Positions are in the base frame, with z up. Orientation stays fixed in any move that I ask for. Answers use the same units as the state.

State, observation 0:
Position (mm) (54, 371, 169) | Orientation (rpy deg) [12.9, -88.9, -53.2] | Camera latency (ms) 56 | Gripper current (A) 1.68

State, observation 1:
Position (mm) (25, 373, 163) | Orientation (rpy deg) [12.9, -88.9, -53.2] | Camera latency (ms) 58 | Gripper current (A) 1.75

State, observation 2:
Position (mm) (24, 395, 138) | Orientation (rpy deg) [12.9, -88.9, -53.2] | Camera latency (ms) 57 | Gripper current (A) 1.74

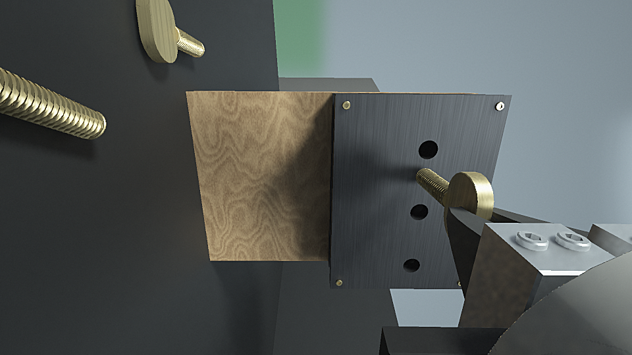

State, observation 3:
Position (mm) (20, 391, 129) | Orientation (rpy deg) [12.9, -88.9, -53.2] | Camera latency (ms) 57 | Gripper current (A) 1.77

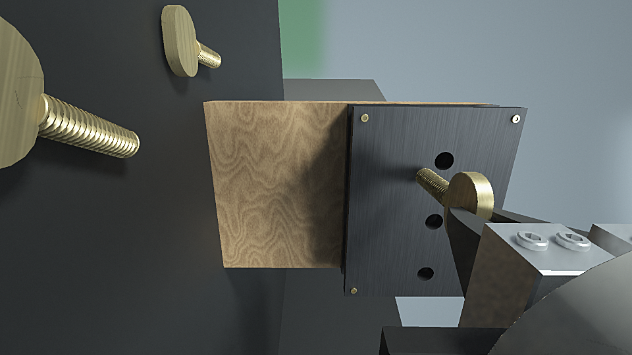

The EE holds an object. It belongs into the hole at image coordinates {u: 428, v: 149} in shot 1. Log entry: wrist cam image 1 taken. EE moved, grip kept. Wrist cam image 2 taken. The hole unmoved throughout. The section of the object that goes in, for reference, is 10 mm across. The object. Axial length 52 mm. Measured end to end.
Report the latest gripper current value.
1.77 A
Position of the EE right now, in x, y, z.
(20, 391, 129)
